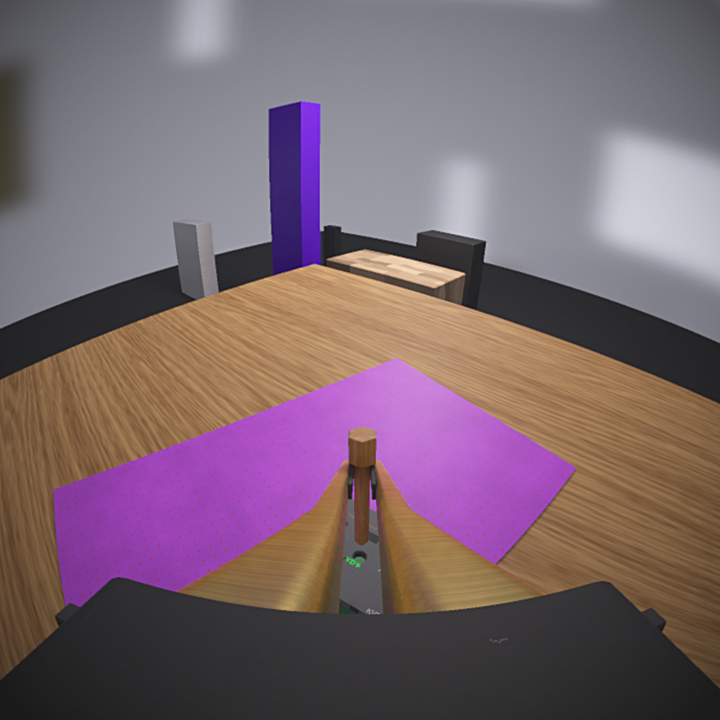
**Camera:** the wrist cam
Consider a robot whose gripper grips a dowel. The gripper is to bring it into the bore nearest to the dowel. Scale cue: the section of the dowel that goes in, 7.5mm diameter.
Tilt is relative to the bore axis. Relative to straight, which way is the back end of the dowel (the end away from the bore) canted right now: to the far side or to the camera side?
Far side
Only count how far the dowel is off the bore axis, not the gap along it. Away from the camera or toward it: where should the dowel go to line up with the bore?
Away from it
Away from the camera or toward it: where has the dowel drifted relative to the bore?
Toward it
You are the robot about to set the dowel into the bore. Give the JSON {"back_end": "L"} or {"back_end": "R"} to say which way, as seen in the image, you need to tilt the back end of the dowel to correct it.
{"back_end": "R"}
